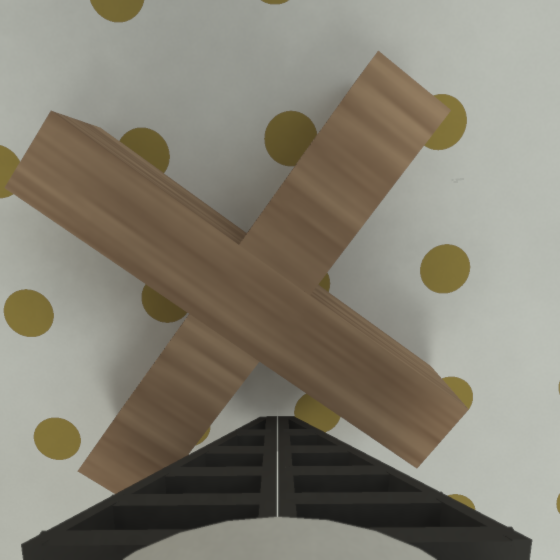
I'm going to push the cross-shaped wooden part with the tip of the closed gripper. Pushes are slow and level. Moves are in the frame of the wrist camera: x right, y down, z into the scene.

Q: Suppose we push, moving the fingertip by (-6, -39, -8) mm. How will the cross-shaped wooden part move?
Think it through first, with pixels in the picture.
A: The push goes from (277, 448) to (252, 291).
In the picture, it goes mostly up.
The center of mass is at (252, 291).
The push's line passes through the center of mass.
Pushing up, through the center of mass, slides it with almost no turn.
Answer: It slides along with almost no turn.

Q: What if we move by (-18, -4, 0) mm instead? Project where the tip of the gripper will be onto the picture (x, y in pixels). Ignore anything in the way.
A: (202, 430)

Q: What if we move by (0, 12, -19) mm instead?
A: (276, 541)
